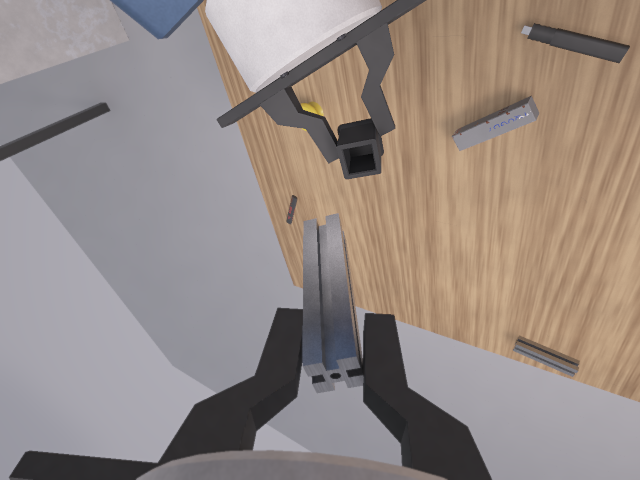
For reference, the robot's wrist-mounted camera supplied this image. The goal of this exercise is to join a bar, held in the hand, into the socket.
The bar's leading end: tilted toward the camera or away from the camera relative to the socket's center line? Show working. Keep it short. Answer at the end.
If it were straight, the bar would be seen about 40° from end-on
It's seen about 37° from end-on
Its rear end leans 40 - 37 = 3° toward the camera, so its leading end points away from the camera
So: away
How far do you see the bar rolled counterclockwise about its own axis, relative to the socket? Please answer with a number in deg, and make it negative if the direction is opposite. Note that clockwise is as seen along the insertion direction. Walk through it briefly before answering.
Across its leading end, its midline runs from (308, 234) to (342, 227)
Matched to the socket, that would run from (308, 235) to (342, 227)
So it's rolled about 0°
So: 0
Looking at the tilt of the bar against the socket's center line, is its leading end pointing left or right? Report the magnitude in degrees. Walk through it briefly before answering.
Leading end at (325, 231)
50 mm back along its center line: (332, 326)
If it were straight, that would be at (308, 329)
The difference has a component of 22.8 px right
At about 3.12 px/mm, that's 22.8 / 3.12 = 7.3 mm
Its rear end leans asin(7.3 / 50) = 8° that way, so its leading end points left
So: left, 8°
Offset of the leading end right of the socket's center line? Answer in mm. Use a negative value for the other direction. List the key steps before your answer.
Leading end at (325, 231), socket at (359, 160)
Gap along the axis ≈ 63.1 mm
Pushed straight in, it lands at (337, 158)
Its miss has a component of 22.0 px left
Scale that way ≈ 1.82 px/mm
Offset = 22.0 / 1.82 = 12.1 mm
So: -12.1
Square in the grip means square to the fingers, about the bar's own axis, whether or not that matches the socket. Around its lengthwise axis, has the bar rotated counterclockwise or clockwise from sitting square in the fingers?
counterclockwise
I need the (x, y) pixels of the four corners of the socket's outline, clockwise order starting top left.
(342, 150), (370, 144), (375, 169), (348, 174)
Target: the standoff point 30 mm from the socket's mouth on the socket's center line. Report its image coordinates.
(357, 190)
